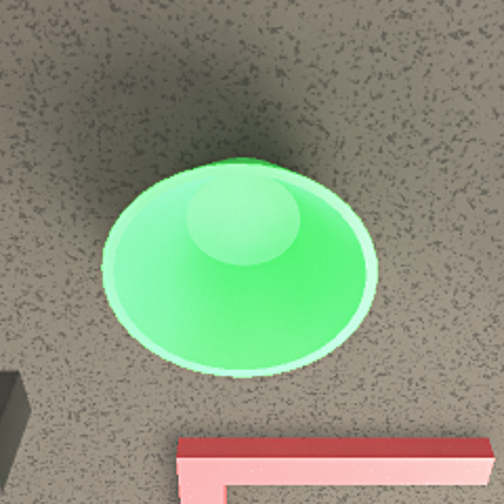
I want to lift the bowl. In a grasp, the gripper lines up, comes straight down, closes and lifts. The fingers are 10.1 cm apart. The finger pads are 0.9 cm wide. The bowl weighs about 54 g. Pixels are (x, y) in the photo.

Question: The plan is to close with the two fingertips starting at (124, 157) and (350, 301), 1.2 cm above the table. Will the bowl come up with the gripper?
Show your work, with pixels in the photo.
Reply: Way in: clear.
The fingers overlap it by 2.6 cm from their tips.
Width at the pads: 8.5 cm
Once gripped, the pads press on it head-on.
Weight: about 54 g
Center of mass: (242, 243), 0.2 cm horizontally from the middle of where it's gripped
The pads can hold that.
Answer: Yes.
